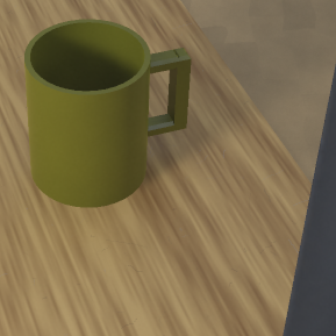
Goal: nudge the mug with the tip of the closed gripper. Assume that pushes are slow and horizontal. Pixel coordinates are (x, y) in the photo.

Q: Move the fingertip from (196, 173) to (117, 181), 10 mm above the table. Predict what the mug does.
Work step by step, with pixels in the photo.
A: In the photo, it goes mostly left.
The center of mass is at (97, 118). Projected to the push's height, it's at (97, 152).
The push's line passes below the center of mass.
Pushing left, below the center of mass, turns it clockwise.
Answer: It slides, and turns clockwise by about 30° (seen from above).
